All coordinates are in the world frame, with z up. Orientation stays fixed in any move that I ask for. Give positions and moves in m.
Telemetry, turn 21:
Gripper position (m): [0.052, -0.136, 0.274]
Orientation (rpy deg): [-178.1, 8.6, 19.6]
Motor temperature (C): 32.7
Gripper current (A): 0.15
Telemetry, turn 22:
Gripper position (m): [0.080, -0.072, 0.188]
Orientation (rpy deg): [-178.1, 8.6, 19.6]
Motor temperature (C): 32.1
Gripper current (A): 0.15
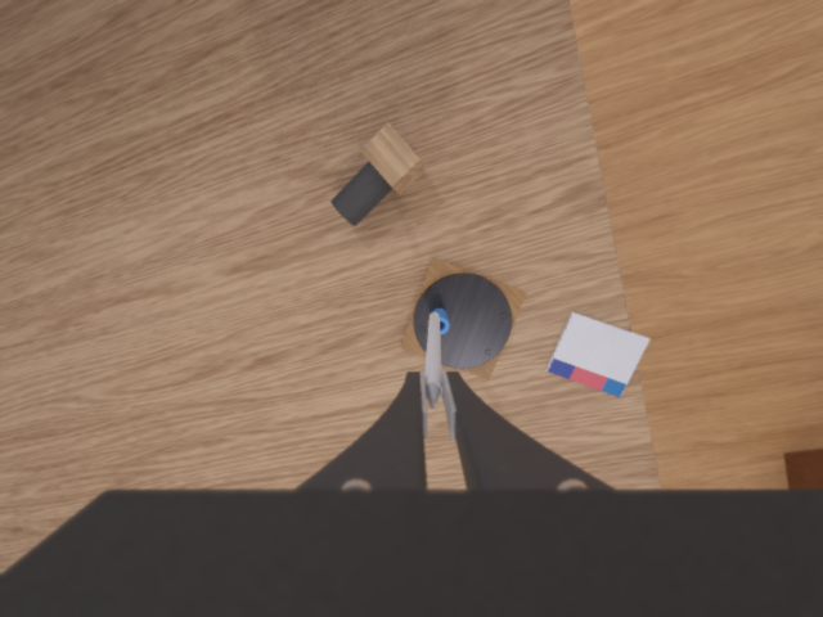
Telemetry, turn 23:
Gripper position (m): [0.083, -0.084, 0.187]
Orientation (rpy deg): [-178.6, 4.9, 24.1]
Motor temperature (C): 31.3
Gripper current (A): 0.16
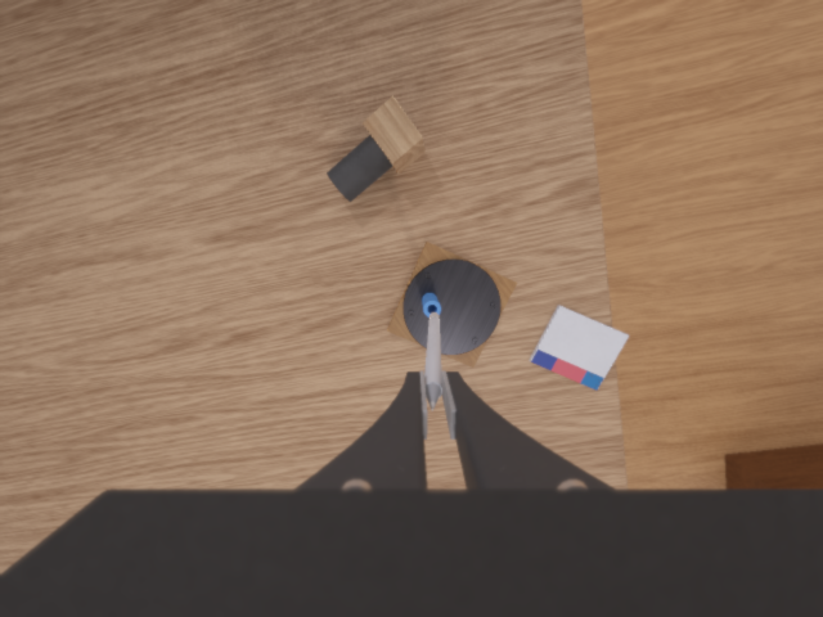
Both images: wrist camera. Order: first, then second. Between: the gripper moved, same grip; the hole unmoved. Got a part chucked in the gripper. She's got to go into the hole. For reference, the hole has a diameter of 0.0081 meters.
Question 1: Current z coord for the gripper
0.187
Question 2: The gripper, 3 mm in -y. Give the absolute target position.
[0.083, -0.087, 0.187]
